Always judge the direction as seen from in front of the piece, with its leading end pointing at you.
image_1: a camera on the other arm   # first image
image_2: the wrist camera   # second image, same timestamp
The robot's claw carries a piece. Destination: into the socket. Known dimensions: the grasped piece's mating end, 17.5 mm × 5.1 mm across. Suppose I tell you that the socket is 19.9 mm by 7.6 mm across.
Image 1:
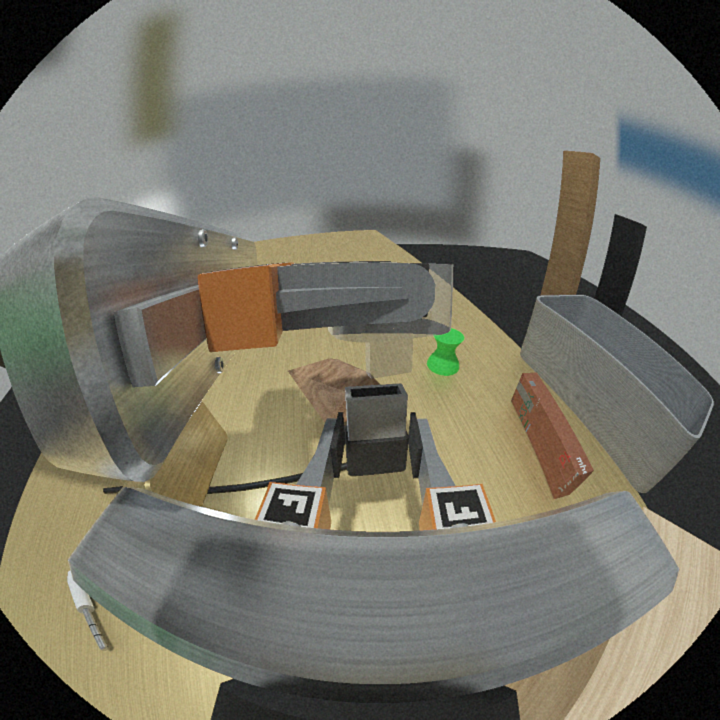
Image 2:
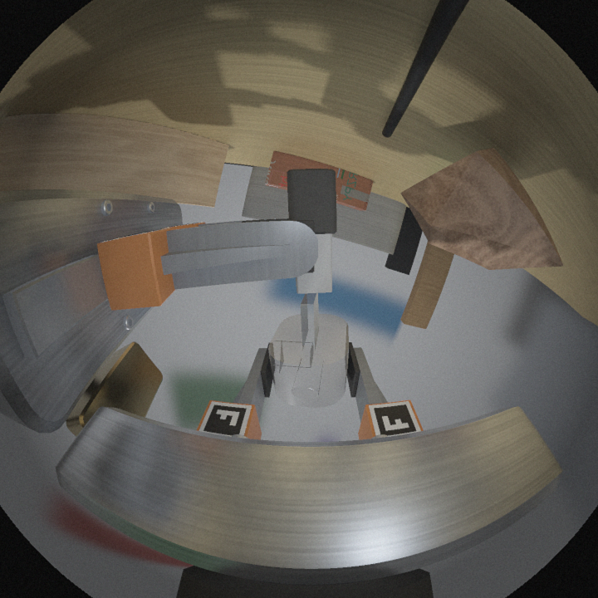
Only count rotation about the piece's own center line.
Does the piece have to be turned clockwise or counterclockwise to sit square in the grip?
counterclockwise
